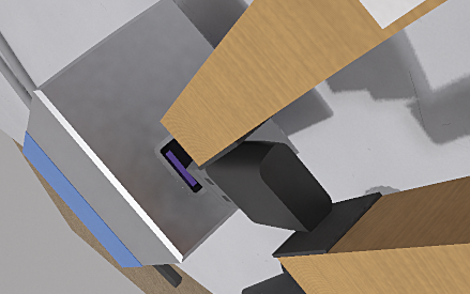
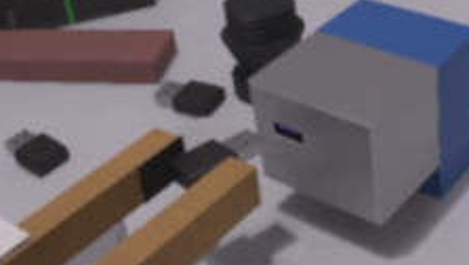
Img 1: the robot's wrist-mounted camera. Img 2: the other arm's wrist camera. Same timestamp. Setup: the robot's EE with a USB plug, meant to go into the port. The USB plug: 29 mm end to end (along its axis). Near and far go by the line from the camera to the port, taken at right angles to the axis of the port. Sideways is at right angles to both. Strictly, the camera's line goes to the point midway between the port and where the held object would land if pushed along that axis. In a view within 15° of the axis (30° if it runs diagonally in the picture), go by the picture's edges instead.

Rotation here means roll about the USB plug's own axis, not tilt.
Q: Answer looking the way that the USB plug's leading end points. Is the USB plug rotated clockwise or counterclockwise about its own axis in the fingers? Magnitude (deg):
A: Counterclockwise, 10°
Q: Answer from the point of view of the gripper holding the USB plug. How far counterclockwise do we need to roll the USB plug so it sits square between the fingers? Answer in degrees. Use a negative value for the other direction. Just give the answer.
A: -10
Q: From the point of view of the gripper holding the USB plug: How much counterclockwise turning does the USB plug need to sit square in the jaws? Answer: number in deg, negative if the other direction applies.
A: -10
